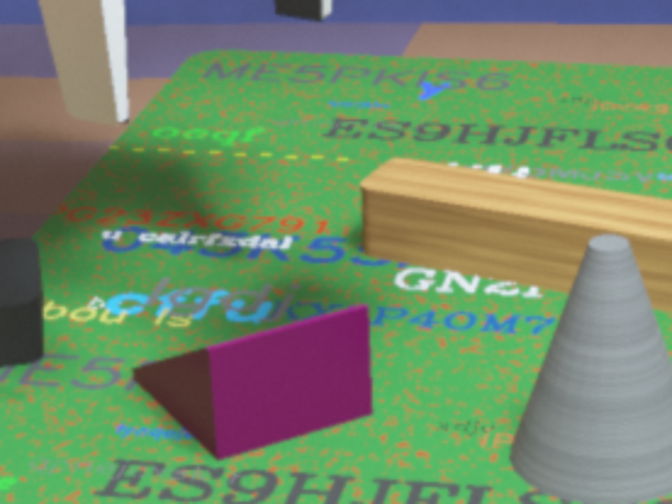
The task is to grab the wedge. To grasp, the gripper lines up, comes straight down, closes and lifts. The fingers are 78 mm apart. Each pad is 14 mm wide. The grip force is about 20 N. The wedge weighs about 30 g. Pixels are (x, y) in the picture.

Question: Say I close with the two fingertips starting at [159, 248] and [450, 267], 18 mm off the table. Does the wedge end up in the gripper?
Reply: No.
